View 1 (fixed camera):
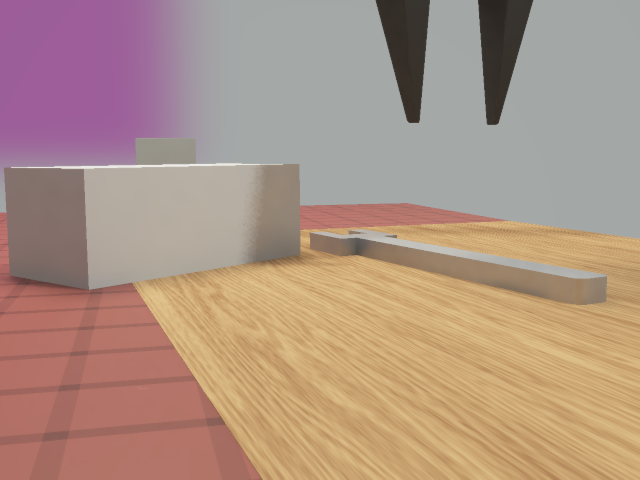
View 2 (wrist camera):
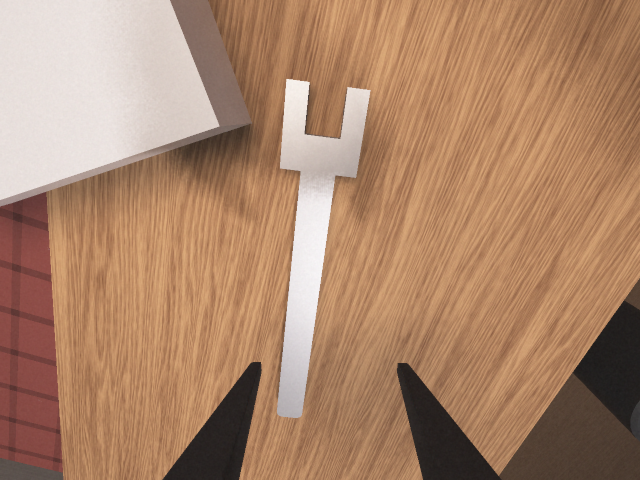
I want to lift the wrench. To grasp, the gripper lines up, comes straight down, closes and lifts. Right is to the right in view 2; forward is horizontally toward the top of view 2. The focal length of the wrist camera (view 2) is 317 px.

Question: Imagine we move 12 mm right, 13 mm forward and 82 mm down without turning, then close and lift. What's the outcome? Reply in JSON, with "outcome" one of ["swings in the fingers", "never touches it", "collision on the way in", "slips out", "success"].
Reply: {"outcome": "collision on the way in"}
